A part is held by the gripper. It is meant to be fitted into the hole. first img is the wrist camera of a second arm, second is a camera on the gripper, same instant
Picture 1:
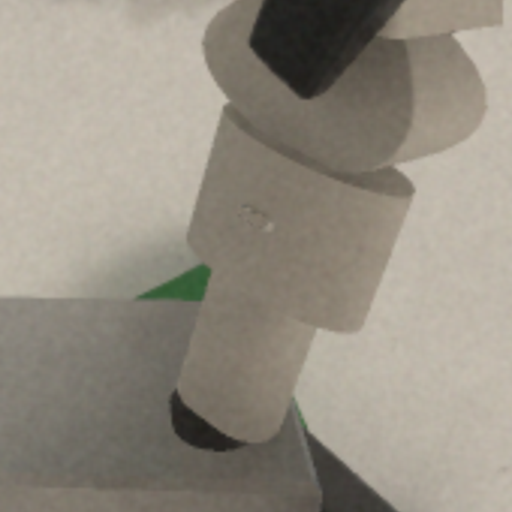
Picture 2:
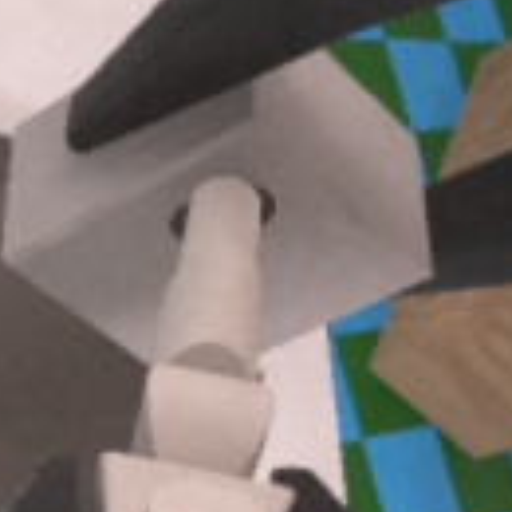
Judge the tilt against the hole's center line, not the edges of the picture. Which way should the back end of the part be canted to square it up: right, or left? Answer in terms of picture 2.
It should be canted right.
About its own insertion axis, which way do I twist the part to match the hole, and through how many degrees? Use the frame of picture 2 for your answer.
Clockwise, through 41 degrees.
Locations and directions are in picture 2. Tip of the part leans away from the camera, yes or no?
Yes
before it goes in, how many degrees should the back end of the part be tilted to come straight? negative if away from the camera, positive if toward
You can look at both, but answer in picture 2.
-8°
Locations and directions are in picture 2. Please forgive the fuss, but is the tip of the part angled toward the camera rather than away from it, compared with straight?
No
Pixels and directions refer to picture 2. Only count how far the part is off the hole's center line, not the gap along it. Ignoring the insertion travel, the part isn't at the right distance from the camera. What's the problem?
It's too close to the camera.
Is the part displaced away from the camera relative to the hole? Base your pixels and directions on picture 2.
No
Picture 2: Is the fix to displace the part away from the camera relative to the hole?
Yes
